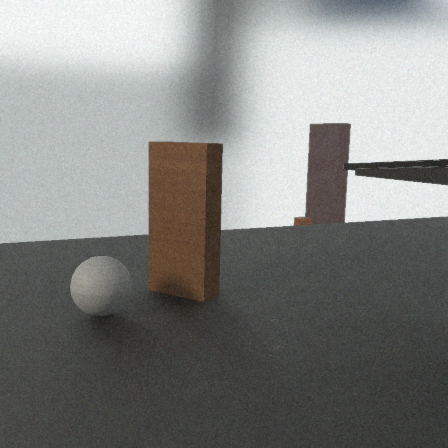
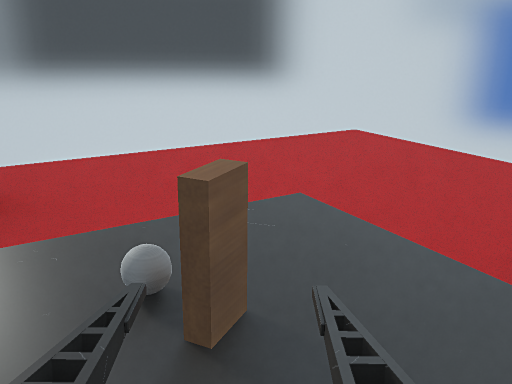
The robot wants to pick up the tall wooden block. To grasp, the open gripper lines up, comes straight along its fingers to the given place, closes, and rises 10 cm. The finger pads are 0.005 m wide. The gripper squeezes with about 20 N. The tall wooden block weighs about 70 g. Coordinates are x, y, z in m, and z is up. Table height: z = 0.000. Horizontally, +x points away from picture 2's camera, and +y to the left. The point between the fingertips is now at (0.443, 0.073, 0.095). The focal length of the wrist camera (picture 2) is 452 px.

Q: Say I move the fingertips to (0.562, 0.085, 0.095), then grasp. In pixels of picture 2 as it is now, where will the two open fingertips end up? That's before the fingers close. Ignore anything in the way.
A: (170, 192) and (270, 194)

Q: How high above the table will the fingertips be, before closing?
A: 0.095 m

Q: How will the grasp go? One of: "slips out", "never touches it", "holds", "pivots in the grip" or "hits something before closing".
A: holds

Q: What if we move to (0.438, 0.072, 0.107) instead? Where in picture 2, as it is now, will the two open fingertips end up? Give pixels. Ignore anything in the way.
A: (143, 266) and (317, 269)

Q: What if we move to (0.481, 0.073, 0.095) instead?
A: (165, 247) and (302, 249)
